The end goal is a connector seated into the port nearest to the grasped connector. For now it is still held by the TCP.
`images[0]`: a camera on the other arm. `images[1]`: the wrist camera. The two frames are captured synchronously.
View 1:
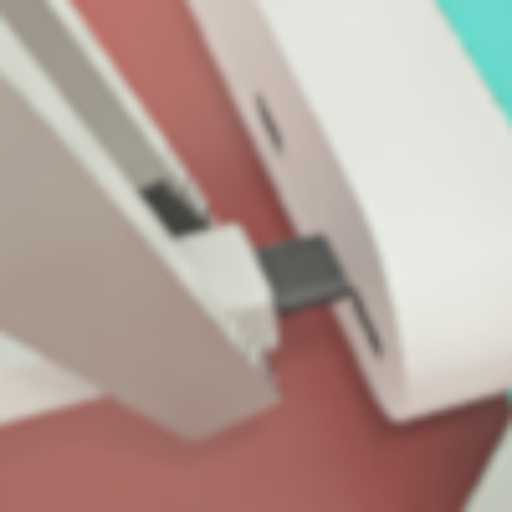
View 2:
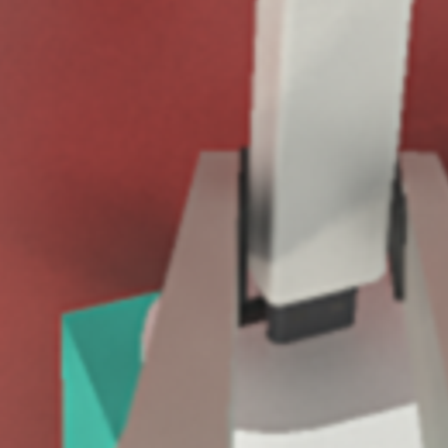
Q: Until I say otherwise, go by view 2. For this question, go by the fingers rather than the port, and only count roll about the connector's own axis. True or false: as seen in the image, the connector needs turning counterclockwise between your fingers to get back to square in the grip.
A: False
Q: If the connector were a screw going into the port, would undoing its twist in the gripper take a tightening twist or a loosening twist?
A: It would take a tightening twist of 21.8 degrees.
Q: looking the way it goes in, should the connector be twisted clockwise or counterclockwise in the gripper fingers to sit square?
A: clockwise
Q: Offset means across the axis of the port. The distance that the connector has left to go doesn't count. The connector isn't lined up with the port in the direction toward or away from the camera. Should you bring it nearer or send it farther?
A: Farther
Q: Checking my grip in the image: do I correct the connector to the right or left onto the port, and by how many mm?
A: Left, 4.5 mm
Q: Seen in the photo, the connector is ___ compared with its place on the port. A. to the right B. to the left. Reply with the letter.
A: A
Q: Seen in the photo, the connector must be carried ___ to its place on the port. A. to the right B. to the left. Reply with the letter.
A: B
